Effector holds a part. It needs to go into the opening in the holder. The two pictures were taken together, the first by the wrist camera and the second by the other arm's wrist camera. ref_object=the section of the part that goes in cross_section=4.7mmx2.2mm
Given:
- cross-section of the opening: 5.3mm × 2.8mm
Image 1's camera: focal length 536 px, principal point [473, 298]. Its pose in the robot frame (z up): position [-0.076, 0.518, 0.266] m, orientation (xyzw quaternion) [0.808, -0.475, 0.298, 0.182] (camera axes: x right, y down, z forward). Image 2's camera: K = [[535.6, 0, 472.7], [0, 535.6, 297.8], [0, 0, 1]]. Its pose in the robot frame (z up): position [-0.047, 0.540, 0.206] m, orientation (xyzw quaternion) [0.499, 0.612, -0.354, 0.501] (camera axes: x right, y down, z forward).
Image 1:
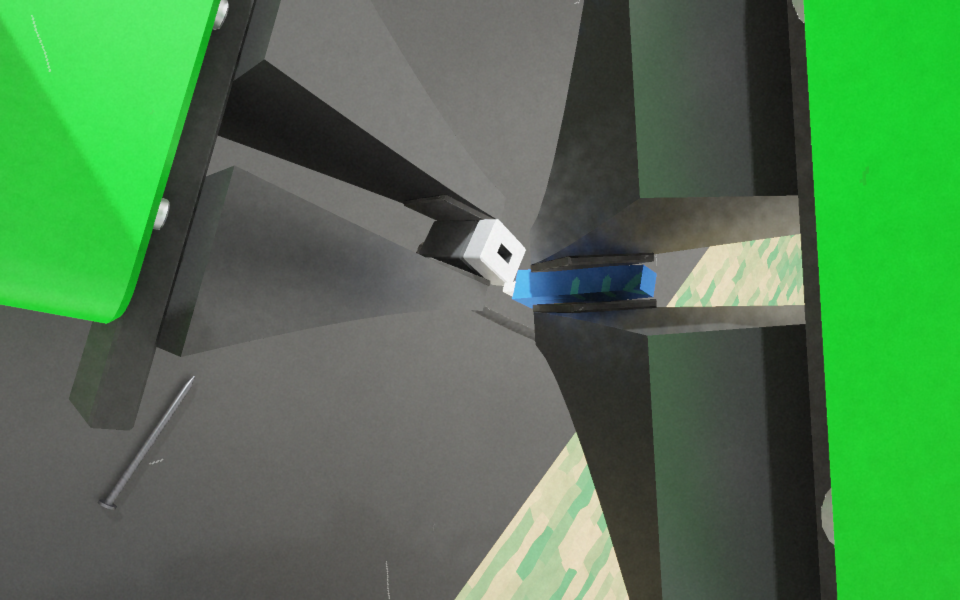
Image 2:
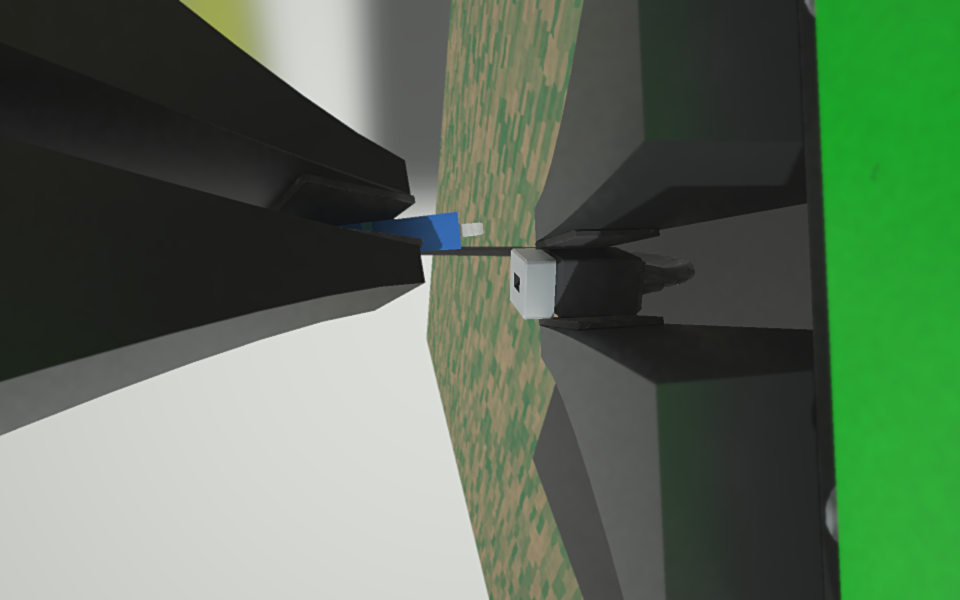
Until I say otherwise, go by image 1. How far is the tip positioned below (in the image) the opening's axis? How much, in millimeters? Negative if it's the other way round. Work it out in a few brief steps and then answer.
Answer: Tip at [509, 290], opening at [504, 253]
Gap along the axis ≈ 7.7 mm
Pushed straight in, it lands at [484, 288]
Its miss has a component of 36.0 px down in the image
Scale that way ≈ 4.1 px/mm
Offset = 36.0 / 4.1 = 8.8 mm
Answer: 8.8
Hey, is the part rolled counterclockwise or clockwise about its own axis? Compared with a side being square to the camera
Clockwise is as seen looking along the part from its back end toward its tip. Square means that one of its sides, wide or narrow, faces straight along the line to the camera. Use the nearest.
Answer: Clockwise
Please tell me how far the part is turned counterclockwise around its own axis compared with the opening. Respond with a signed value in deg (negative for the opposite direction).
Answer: 10
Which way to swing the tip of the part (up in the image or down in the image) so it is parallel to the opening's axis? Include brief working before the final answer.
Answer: Tip at [509, 290]
30 mm back along its center line: [623, 282]
If it were straight, that would be at [630, 301]
The difference has a component of 18.5 px up in the image
At about 5.25 px/mm, that's 18.5 / 5.25 = 3.5 mm
Its back end leans asin(3.5 / 30) = 7° that way, so its tip points down in the image
Answer: Up
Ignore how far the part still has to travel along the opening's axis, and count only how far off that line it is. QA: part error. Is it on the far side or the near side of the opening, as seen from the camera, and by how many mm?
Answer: Near side, 6.9 mm
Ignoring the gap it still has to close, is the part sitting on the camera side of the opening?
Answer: Yes
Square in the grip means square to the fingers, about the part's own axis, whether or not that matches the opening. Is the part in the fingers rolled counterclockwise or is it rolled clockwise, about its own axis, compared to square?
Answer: Clockwise
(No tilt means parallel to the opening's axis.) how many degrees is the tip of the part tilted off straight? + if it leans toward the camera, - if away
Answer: -6°
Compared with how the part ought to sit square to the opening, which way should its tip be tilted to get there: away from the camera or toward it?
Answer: Toward it
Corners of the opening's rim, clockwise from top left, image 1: [501, 242], [512, 254], [508, 264], [497, 252]
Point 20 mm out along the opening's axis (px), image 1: [574, 255]
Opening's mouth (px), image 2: [516, 282]
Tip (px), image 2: [480, 228]
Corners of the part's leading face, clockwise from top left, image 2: [476, 224], [482, 223], [483, 233], [477, 234]
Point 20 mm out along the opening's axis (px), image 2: [416, 284]
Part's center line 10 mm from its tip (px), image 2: [428, 233]
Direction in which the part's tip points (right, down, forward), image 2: [0.96, -0.12, 0.25]
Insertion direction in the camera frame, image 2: [0.99, -0.03, 0.12]
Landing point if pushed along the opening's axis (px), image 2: [520, 228]
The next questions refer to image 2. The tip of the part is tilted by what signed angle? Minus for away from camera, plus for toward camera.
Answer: -8°
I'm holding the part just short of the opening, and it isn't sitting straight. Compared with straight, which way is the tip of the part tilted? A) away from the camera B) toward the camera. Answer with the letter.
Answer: A
